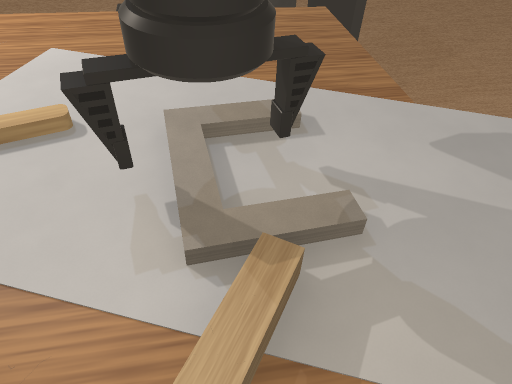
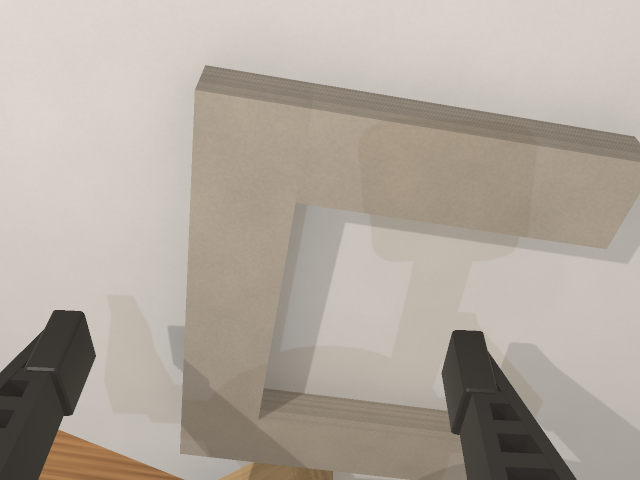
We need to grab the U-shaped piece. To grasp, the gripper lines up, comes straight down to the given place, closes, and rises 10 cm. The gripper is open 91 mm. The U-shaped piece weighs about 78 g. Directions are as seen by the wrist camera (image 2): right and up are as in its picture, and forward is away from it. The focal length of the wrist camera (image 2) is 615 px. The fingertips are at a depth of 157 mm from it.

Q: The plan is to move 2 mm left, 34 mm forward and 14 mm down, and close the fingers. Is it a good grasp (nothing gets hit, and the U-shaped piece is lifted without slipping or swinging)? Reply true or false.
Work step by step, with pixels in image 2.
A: Open fingertips: [126, 361] and [418, 375]
Their height above the table: 4 mm
Way in: clear.
The fingers overlap it by 8 mm from their tips.
Width at the pads: 23 mm
Once gripped, the pads press on it head-on.
Weight: about 78 g
Center of mass: [326, 318], 38 mm horizontally from the middle of where it's gripped
The pads can hold that.
Answer: true
